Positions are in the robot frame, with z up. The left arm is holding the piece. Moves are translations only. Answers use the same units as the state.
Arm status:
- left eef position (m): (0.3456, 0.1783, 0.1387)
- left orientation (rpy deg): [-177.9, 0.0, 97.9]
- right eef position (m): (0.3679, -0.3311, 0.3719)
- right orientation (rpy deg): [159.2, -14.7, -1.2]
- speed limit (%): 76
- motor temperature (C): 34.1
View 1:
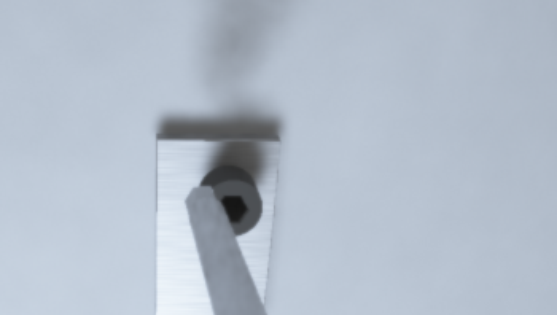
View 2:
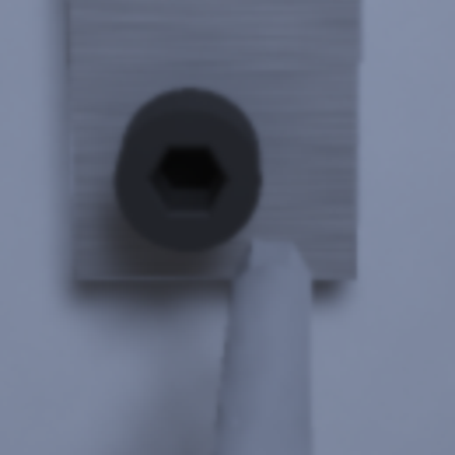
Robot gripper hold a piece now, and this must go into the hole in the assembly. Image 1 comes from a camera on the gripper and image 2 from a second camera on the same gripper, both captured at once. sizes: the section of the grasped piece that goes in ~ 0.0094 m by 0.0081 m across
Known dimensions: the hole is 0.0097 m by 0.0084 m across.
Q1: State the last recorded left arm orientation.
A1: [-177.9, 0.0, 97.9]
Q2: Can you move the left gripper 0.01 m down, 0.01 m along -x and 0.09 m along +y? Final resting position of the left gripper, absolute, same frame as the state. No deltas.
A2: (0.3356, 0.2683, 0.1287)
